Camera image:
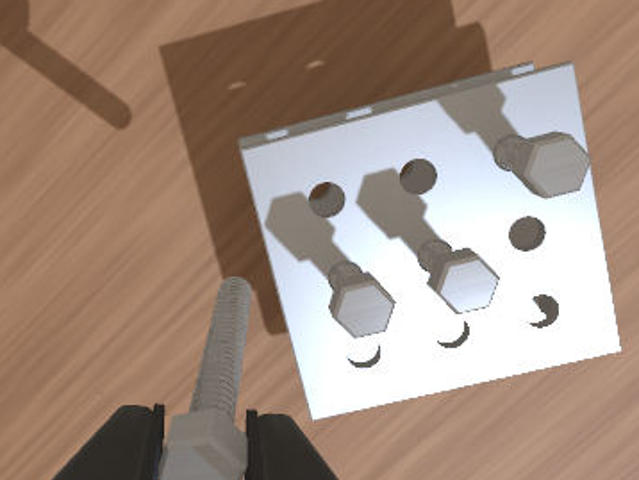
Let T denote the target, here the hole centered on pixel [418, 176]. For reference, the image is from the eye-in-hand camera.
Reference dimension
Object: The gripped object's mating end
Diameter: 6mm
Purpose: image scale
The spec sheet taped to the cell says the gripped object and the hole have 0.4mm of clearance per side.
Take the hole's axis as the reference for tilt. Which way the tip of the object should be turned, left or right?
It should be turned to the left.
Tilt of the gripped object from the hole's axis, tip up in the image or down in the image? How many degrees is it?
up, 8 degrees
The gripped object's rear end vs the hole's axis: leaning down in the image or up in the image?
down
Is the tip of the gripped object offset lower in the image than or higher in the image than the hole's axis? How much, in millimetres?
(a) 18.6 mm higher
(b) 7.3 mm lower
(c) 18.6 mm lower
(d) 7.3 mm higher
c
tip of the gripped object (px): (235, 290)
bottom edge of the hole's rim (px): (417, 194)
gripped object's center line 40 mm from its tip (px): (203, 457)
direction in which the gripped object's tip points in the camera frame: [0.15, -0.31, 0.94]
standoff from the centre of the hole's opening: 11.0 mm
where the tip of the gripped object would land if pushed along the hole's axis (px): (234, 270)
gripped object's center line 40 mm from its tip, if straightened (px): (242, 417)
